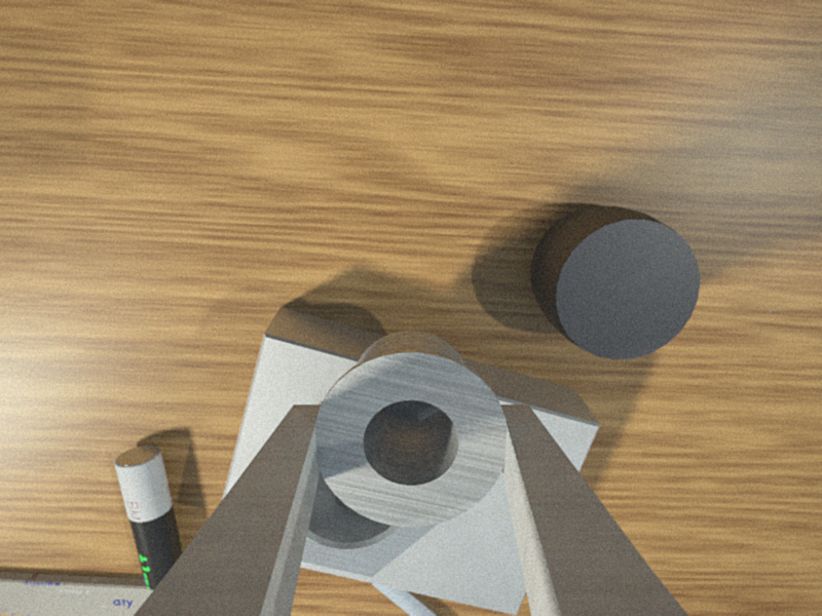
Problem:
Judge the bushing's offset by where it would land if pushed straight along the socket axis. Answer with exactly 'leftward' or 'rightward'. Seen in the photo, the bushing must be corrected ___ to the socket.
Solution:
leftward

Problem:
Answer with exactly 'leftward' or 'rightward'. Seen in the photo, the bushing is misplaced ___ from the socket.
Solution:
rightward

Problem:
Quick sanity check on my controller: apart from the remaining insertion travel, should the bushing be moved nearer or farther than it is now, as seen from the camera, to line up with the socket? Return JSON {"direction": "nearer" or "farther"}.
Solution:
{"direction": "farther"}

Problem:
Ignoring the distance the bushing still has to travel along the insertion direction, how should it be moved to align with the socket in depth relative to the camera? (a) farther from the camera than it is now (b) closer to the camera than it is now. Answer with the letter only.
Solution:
a

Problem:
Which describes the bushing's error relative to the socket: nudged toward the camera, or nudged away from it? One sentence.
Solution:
It's nudged toward the camera.

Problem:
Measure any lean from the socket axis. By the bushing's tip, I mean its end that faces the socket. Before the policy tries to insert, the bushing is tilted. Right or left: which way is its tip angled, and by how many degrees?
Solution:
Right, 2.3 degrees

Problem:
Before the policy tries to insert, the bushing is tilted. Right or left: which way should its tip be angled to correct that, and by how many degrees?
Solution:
Left, 2.3 degrees

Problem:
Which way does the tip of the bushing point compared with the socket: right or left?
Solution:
Right
